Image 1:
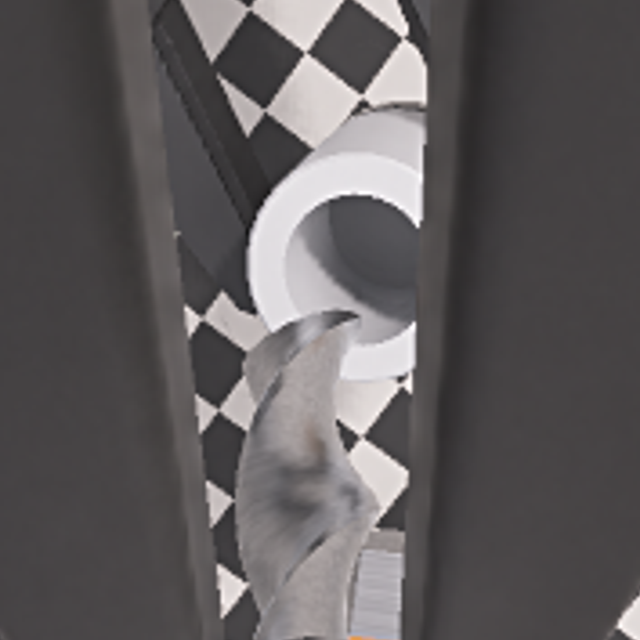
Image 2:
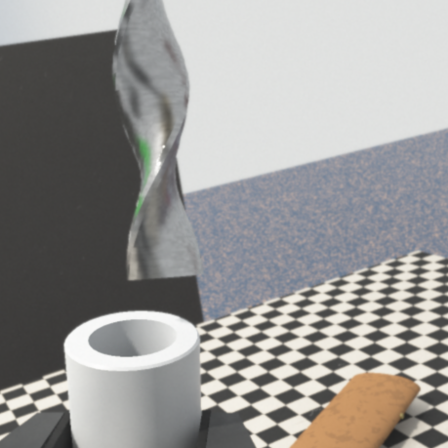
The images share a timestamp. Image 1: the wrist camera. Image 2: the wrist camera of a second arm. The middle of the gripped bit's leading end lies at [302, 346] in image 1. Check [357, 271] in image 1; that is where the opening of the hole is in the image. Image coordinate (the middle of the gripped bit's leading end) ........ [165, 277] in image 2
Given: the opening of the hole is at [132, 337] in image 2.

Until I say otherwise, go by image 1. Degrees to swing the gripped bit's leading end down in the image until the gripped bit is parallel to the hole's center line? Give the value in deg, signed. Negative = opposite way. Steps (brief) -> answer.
Leading end at [302, 346]
30 mm back along its center line: [308, 528]
If it were straight, that would be at [232, 438]
The difference has a component of 92.0 px down in the image
At about 11.41 px/mm, that's 92.0 / 11.41 = 8.1 mm
Its rear end leans asin(8.1 / 30) = 16° that way, so its leading end points up in the image
So: 16
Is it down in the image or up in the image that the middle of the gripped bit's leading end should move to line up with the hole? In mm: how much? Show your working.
Leading end at [302, 346], hole at [357, 271]
Gap along the axis ≈ 9.4 mm
Pushed straight in, it lands at [320, 321]
Its miss has a component of 52.2 px down in the image
Scale that way ≈ 10.28 px/mm
Offset = 52.2 / 10.28 = 5.1 mm
So: 5.1 mm up
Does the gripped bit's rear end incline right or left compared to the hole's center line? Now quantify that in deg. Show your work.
Leading end at [302, 346]
30 mm back along its center line: [308, 528]
If it were straight, that would be at [232, 438]
The difference has a component of 71.3 px right
At about 11.59 px/mm, that's 71.3 / 11.59 = 6.2 mm
Its rear end leans asin(6.2 / 30) = 12° that way, so its leading end points left
So: 12 degrees right
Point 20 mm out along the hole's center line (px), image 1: [318, 322]
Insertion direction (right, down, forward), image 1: [0.19, -0.46, 0.87]
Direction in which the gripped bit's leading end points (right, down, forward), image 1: [-0.03, -0.68, 0.73]
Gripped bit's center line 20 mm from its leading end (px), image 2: [156, 157]
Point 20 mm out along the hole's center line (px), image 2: [127, 221]
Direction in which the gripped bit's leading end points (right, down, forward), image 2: [0.08, 1.00, -0.03]
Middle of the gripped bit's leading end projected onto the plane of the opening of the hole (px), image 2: [167, 329]
